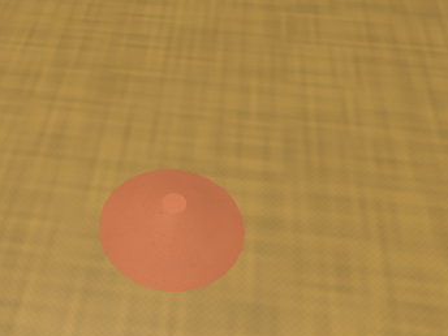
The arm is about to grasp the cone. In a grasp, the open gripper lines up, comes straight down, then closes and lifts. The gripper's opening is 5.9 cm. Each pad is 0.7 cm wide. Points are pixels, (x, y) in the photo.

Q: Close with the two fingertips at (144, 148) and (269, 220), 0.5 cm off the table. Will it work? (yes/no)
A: no
